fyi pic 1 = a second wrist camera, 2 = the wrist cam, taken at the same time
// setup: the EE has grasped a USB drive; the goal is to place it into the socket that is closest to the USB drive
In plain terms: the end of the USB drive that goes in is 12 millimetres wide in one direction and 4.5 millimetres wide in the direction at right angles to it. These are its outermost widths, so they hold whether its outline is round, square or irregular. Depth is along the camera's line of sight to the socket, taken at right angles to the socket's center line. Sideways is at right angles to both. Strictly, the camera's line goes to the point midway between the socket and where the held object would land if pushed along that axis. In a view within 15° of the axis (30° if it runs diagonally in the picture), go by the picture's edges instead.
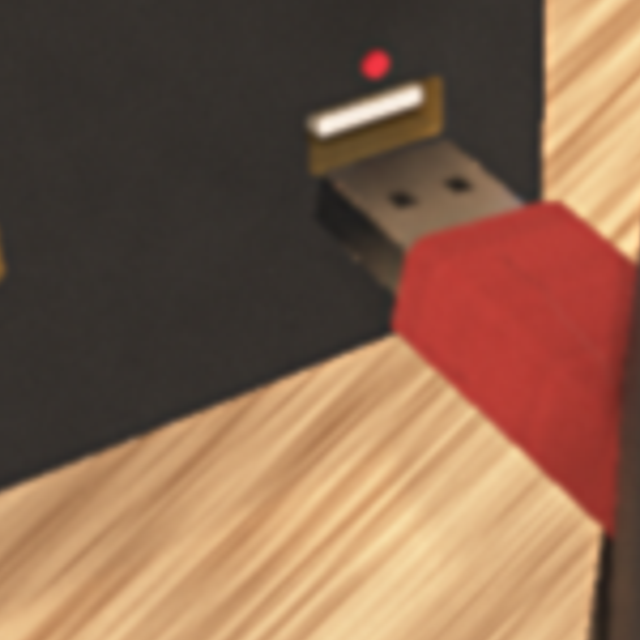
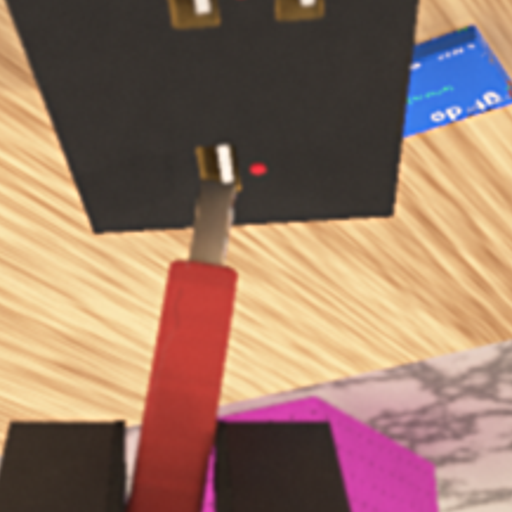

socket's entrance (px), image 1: [376, 124]
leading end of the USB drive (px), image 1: [380, 177]
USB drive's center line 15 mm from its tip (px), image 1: [501, 284]
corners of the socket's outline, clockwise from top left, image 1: [306, 117], [441, 74], [442, 131], [310, 176]
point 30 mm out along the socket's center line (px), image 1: [615, 280]
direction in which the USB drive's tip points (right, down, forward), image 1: [-0.66, -0.53, 0.53]
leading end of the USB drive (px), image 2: [217, 201]
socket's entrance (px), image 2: [219, 170]
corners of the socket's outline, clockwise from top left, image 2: [196, 147], [234, 144], [240, 191], [204, 193]
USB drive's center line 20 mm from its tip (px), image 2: [193, 341]
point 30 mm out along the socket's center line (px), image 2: [223, 373]
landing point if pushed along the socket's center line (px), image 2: [215, 152]
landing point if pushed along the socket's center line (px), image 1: [327, 141]
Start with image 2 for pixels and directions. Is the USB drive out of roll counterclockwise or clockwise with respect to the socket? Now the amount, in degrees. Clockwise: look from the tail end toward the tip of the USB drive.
7 degrees clockwise
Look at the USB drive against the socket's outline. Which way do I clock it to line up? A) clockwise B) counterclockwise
B
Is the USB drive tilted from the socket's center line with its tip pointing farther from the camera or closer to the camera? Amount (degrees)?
2 degrees closer
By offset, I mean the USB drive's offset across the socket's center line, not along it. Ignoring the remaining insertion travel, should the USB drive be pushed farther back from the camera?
Yes.
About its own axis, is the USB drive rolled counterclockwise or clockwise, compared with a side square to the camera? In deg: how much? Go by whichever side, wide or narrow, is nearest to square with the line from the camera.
2 degrees counterclockwise
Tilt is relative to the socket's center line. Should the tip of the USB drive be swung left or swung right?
It should be swung left.
